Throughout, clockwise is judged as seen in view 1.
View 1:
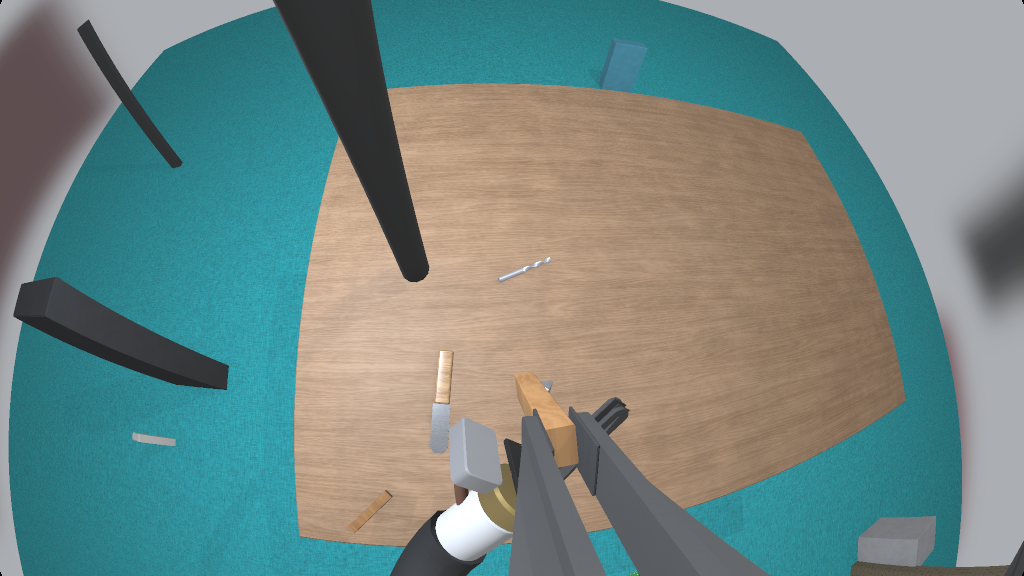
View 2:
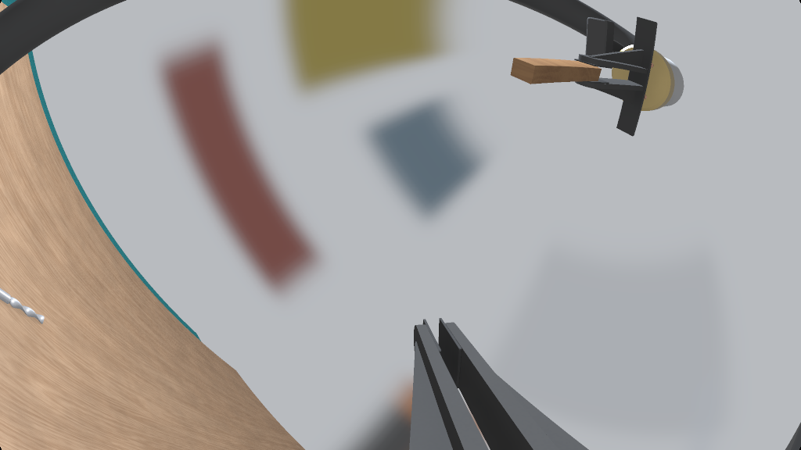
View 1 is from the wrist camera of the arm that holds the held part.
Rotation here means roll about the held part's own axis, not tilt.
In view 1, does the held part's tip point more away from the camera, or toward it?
Away

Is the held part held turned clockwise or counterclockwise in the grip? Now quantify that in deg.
7 deg counterclockwise
